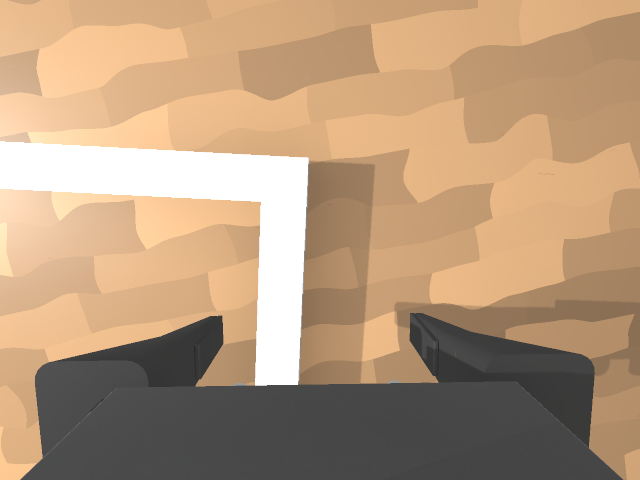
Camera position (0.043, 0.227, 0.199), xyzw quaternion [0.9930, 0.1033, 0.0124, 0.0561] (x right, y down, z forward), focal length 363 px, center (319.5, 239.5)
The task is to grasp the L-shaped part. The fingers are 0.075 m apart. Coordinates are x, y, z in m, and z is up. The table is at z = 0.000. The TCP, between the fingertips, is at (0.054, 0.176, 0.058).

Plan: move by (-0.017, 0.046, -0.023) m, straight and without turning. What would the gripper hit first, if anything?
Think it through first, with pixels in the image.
Path of the gripper's tip: (316, 328) to (300, 206)
Height above the table: 0.058 m to 0.034 m
Nothing is in the way.
Answer: Nothing
